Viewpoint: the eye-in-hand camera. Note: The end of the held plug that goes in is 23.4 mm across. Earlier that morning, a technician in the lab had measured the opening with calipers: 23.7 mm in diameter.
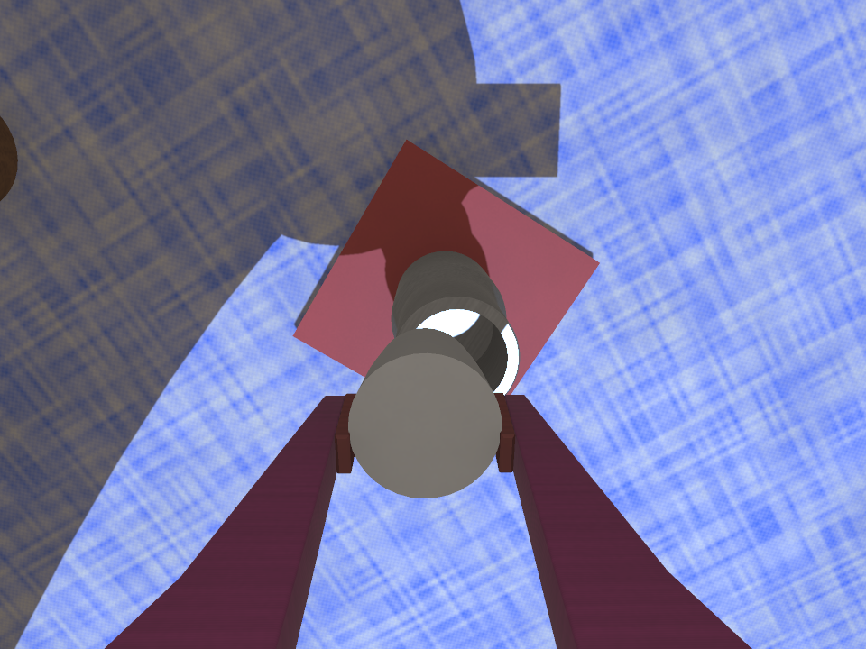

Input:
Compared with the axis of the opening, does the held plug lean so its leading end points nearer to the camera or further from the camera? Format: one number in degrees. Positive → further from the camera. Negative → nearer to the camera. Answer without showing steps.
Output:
1.7
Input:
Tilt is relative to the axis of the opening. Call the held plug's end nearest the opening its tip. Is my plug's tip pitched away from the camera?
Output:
Yes.
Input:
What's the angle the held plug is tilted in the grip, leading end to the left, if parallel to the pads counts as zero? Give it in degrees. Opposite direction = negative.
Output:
0.0
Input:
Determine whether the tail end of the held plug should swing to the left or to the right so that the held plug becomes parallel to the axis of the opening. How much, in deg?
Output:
left, 0.2°
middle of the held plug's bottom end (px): [424, 375]
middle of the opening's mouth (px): [456, 359]
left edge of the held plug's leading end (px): [376, 380]
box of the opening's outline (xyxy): [405, 309, 507, 407]
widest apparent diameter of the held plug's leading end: 97 px
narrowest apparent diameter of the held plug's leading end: 92 px
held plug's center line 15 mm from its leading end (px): [424, 398]
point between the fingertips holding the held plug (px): [424, 409]
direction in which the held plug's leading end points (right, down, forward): [-0.02, -0.20, 0.98]
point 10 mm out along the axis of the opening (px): [459, 372]
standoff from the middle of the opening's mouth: 11.0 mm
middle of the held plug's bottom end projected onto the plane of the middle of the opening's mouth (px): [424, 360]
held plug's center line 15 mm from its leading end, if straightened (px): [424, 400]
